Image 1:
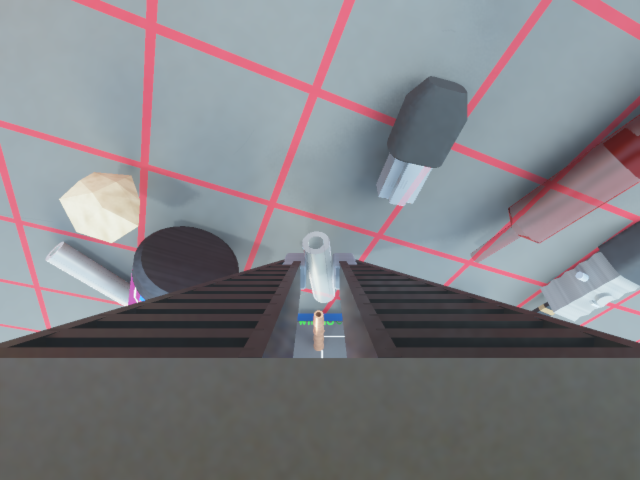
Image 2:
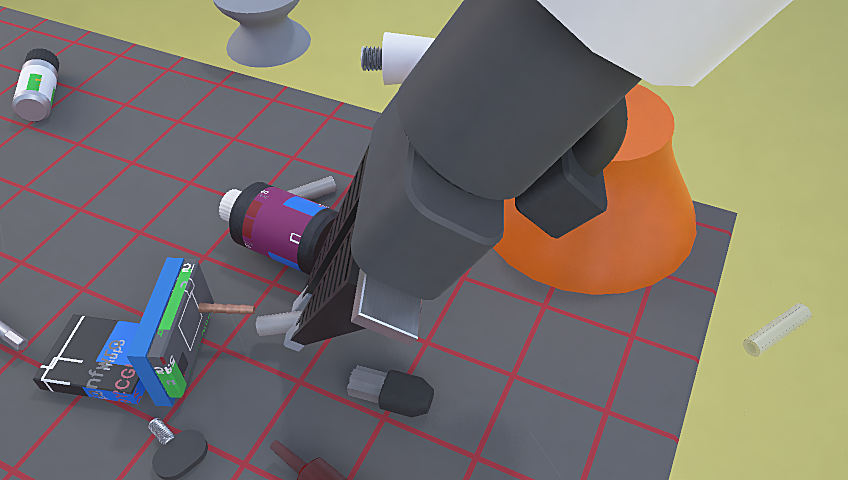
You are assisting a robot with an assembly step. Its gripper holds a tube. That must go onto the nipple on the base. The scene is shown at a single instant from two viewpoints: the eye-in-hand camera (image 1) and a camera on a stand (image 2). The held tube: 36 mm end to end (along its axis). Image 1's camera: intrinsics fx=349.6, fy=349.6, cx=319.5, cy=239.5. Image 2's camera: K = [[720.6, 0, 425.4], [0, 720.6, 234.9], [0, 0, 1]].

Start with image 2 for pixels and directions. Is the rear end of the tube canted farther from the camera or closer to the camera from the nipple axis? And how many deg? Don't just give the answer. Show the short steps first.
Leading end at (259, 326)
10 mm back along its center line: (280, 323)
If it were straight, that would be at (280, 327)
The difference has a component of 0.5 px closer to the camera
At about 0.57 px/mm, that's 0.5 / 0.57 = 0.9 mm
Its rear end leans asin(0.9 / 10) = 5° that way, so its leading end points farther from the camera
So: Closer, 5°
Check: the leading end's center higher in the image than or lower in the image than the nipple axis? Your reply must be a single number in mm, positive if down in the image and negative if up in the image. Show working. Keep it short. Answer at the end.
Leading end at (259, 326), nipple at (254, 309)
Gap along the axis ≈ 0.9 mm
Pushed straight on, it lands at (257, 326)
Its miss has a component of 16.3 px down in the image
Scale that way ≈ 2.24 px/mm
Offset = 16.3 / 2.24 = 7.3 mm
So: 7.3
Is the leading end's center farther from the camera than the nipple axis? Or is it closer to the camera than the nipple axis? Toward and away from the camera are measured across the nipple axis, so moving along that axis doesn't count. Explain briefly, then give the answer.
Image 2: leading end at (259, 326), nipple at (254, 309)
Image 1: leading end at (324, 293), nipple at (318, 314)
Let g be the gap along the axis, d the offset away from image 2's camera, and s the offset downward in image 2
s ≈ 7.3 mm
In image 2 it looks 2.7 mm out along the axis: 0.96 g + 0.29 d = 2.7
In image 1 it looks 2.3 mm across the axis (right is positive): -0.58 d + 0.82 s = 2.3
Solving: g = 0.9 mm, d = 6.4 mm
So: Farther
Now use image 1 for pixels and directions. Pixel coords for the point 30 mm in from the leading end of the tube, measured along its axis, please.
(317, 252)
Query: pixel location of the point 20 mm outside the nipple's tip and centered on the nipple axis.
(318, 281)
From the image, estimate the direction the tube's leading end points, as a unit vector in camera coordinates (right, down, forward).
[0.08, 0.58, 0.81]
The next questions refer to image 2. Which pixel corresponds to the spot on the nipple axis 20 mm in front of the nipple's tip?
(298, 311)
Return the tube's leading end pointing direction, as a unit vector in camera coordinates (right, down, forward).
[-0.98, 0.14, 0.13]
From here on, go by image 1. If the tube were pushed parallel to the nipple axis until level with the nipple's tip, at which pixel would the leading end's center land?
(324, 294)
